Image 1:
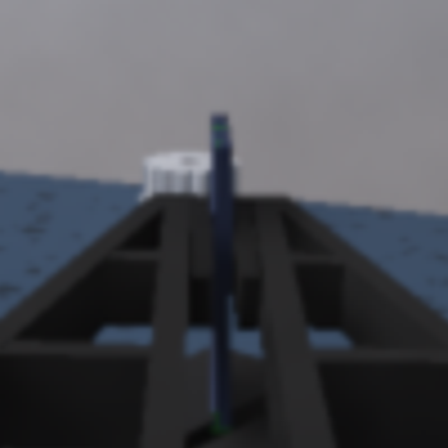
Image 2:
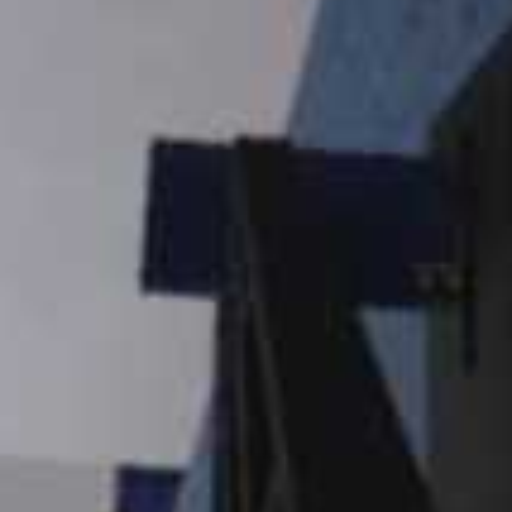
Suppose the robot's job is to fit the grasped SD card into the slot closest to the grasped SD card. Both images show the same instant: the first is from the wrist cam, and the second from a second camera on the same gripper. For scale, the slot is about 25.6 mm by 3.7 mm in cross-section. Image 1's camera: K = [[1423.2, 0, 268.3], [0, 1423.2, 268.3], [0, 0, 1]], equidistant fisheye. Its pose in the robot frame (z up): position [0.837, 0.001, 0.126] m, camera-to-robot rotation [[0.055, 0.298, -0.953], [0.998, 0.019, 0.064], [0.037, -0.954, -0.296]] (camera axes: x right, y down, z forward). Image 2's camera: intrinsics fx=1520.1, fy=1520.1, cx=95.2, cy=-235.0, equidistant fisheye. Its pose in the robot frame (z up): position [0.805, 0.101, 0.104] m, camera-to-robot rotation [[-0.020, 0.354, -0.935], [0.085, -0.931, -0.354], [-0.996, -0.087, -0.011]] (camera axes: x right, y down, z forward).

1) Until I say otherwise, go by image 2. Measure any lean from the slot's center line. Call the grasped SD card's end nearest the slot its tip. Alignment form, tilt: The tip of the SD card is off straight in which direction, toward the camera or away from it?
The tip is off straight by 3° toward the camera.
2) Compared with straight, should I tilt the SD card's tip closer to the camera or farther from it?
Farther from the camera.
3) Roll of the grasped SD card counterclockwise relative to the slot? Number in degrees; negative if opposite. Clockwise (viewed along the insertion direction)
38
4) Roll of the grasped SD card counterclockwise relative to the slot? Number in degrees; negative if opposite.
38
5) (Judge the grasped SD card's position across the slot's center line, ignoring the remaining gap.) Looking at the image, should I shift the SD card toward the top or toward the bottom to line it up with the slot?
Shift it toward the bottom of the image.
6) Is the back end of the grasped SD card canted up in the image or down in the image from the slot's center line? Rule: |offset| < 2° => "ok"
ok
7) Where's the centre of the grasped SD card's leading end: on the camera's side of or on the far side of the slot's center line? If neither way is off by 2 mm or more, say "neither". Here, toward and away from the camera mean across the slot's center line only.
far side
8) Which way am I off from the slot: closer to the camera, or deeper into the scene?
Deeper into the scene.
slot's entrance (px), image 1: (233, 419)
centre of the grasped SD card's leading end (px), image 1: (220, 397)
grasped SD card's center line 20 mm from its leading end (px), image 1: (220, 232)
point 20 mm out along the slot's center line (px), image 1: (238, 254)
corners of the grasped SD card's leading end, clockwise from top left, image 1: (210, 365), (226, 365), (231, 433), (212, 433)
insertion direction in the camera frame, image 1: [-0.04, 0.95, 0.30]
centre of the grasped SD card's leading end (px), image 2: (450, 230)
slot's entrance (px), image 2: (469, 249)
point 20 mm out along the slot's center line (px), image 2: (275, 240)
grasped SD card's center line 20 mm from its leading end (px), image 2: (260, 219)
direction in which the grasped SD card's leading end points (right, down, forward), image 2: [1.00, 0.08, -0.05]
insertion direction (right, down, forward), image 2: [1.00, 0.09, 0.01]
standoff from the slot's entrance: 0.8 mm
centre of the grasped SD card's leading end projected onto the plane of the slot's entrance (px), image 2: (458, 231)
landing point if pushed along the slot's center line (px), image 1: (219, 403)
